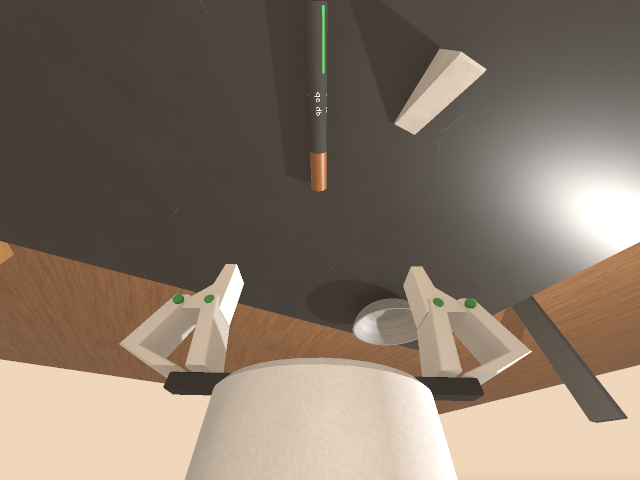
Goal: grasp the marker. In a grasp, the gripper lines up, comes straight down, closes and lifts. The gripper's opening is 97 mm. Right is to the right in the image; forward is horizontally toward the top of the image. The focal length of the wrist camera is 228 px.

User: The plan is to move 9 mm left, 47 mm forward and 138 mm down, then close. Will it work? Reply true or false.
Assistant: true

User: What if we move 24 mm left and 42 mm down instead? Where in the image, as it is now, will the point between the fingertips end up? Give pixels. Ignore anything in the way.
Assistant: (290, 229)

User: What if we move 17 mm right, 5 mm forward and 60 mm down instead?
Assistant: (346, 209)

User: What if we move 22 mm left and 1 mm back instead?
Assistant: (285, 276)

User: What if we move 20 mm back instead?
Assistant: (322, 295)

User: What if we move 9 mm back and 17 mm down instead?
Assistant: (323, 263)

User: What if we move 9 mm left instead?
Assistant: (307, 274)

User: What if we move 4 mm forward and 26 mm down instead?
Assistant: (323, 240)

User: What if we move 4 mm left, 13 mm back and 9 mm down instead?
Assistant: (316, 277)
